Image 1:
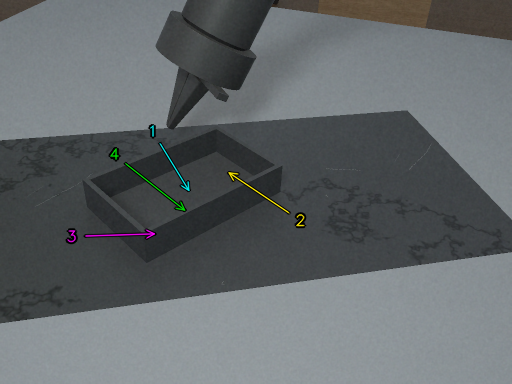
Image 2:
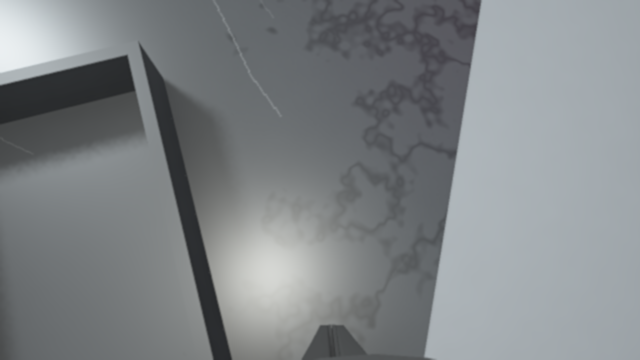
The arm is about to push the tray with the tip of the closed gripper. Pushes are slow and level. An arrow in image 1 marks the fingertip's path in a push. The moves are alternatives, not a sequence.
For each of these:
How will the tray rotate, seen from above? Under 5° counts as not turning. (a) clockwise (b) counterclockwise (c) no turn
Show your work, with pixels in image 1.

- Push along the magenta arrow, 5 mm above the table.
Center of mass: (186, 190)
Path: (85, 235) to (154, 233)
Looking along the push, its line passes 48 mm right of the center of mass.
Pushing on the right turns it counterclockwise.
Answer: b

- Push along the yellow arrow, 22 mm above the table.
Center of mass: (186, 190)
Path: (288, 212) to (229, 172)
Looking along the push, its line passes 30 mm right of the center of mass.
Pushing on the right turns it counterclockwise.
Answer: b
